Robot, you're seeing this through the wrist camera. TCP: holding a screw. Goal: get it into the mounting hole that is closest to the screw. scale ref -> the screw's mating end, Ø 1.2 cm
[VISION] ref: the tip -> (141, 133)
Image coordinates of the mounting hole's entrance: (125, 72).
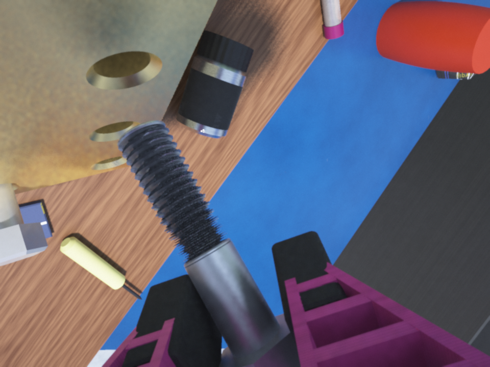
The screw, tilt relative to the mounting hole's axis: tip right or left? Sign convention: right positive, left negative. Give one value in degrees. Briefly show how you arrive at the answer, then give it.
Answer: Tip at (141, 133)
50 mm back along its center line: (251, 331)
If it were straight, that would be at (214, 347)
The difference has a component of 40.5 px right
At about 4.75 px/mm, that's 40.5 / 4.75 = 8.5 mm
Its rear end leans asin(8.5 / 50) = 10° that way, so its tip points left
So: -10
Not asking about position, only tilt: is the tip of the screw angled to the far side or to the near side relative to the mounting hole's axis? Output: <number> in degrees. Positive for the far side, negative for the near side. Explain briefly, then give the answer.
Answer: If it were straight, the screw would be seen about 73° from end-on
It's seen about 69° from end-on
Its rear end leans 73 - 69 = 4° to the near side, so its tip points to the far side
So: 4
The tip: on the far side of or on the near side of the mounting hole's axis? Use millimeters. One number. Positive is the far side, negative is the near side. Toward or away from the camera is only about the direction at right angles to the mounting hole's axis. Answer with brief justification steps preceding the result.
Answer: Tip at (141, 133), mounting hole at (125, 72)
Gap along the axis ≈ 12.9 mm
Pushed straight in, it lands at (123, 81)
Its miss has a component of 8.4 px to the far side
Scale that way ≈ 2.11 px/mm
Offset = 8.4 / 2.11 = 4.0 mm
So: 4.0
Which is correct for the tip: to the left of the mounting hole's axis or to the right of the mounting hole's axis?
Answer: left
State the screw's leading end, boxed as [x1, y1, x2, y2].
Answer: [116, 119, 164, 147]
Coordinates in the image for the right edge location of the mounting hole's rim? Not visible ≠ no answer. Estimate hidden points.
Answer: (153, 65)
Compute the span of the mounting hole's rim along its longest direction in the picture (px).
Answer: 58 px
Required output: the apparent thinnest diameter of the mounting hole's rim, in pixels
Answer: 27 px
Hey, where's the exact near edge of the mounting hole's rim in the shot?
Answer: (121, 58)
